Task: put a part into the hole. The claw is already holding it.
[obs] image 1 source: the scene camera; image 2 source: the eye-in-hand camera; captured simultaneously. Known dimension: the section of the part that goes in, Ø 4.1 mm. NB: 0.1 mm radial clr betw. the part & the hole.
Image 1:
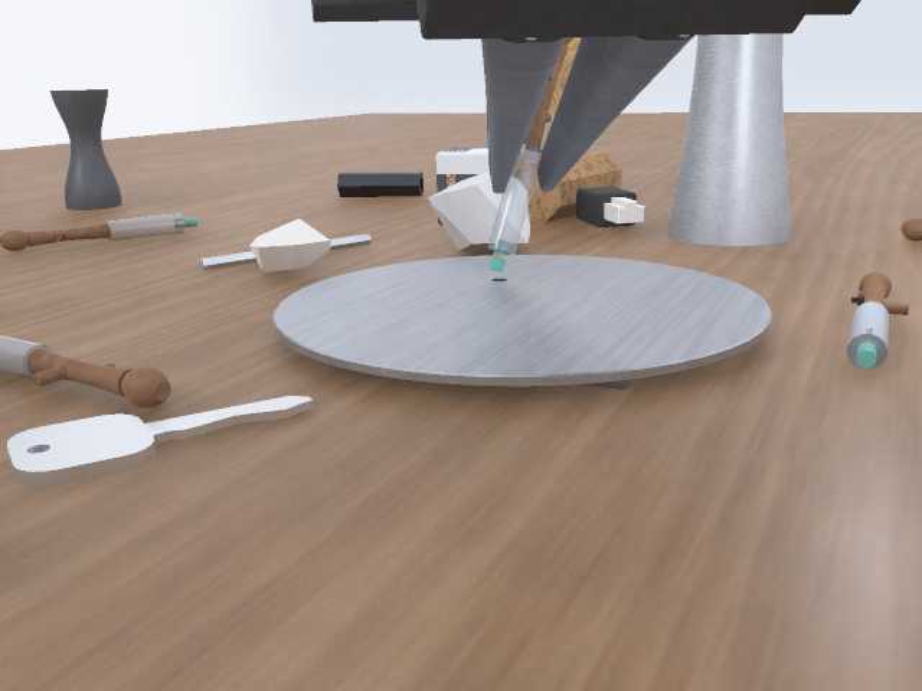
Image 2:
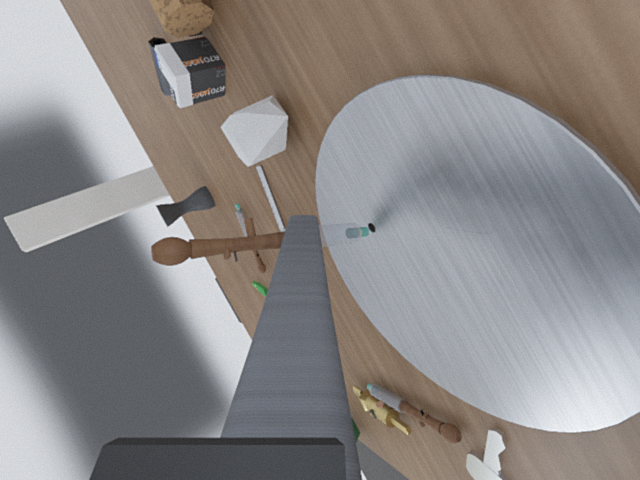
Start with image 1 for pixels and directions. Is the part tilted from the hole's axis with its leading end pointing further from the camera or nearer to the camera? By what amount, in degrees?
Nearer, 15 deg
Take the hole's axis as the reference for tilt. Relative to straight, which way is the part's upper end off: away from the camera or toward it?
Its upper end is off away from the camera.
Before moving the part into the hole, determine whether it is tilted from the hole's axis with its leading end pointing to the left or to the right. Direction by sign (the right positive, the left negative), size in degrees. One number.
-16
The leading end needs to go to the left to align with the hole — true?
No
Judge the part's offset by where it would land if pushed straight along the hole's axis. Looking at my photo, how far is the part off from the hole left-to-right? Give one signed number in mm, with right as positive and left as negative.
-1.0 mm
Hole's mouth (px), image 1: [499, 279]
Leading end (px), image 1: [495, 270]
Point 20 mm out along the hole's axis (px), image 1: [498, 212]
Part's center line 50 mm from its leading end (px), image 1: [541, 106]
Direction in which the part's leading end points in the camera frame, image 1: [-0.26, 0.96, 0.04]
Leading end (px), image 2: [366, 231]
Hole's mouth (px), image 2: [371, 227]
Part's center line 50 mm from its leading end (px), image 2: [249, 243]
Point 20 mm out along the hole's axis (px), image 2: [334, 250]
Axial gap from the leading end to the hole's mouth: 2.7 mm
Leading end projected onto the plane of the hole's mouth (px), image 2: [370, 228]
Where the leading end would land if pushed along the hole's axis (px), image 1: [496, 279]
